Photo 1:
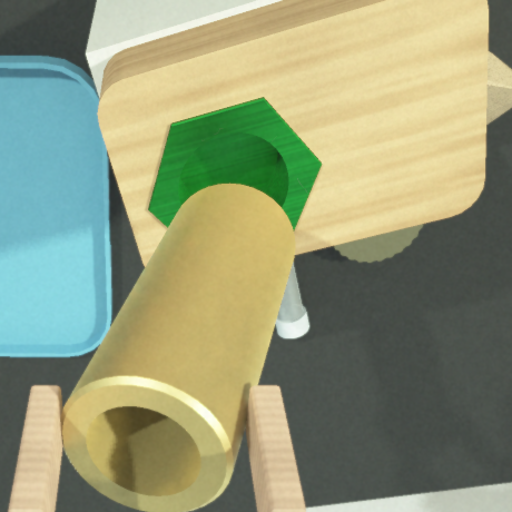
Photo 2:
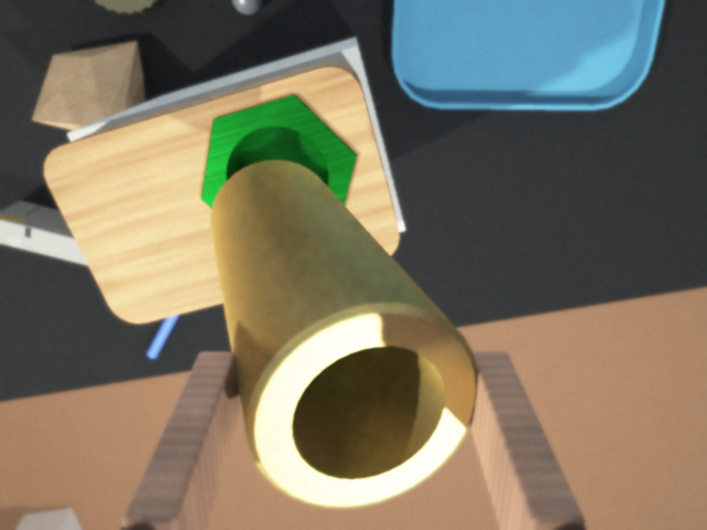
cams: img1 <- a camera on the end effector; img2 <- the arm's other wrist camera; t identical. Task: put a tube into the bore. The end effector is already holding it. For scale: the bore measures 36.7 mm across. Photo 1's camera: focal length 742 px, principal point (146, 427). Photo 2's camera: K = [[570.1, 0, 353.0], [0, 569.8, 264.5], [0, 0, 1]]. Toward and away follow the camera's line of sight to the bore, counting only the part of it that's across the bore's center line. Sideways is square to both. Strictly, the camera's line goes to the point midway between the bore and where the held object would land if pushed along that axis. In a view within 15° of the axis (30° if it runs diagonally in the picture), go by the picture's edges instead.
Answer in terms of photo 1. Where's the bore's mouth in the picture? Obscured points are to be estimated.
(233, 188)
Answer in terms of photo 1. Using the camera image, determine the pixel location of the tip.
(231, 244)
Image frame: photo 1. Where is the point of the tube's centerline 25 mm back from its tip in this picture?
(213, 288)
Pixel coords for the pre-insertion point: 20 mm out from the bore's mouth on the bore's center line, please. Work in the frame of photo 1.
(239, 215)
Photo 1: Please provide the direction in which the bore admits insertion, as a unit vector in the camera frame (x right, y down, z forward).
[0.00, -0.66, 0.75]
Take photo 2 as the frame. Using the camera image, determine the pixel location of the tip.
(274, 222)
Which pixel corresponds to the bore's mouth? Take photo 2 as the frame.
(277, 178)
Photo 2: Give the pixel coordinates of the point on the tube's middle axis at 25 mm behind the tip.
(290, 253)
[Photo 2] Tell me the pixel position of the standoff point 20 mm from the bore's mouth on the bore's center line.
(270, 193)
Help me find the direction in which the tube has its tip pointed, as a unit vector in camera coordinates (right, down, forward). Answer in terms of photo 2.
[-0.28, -0.38, 0.88]
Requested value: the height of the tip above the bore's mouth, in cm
4.29
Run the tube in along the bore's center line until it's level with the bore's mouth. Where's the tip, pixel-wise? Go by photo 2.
(290, 183)
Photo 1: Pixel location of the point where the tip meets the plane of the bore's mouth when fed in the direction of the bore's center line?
(220, 182)
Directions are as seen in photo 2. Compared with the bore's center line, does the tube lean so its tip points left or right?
left
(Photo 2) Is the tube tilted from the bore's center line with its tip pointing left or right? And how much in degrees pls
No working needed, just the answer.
14.7 deg left
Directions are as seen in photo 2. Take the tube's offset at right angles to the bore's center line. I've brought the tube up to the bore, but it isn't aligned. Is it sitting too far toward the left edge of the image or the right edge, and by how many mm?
The right edge, 4.8 mm
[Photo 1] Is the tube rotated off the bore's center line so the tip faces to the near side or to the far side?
far side
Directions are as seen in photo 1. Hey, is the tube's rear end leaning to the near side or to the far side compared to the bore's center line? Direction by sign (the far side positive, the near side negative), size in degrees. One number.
-4.3
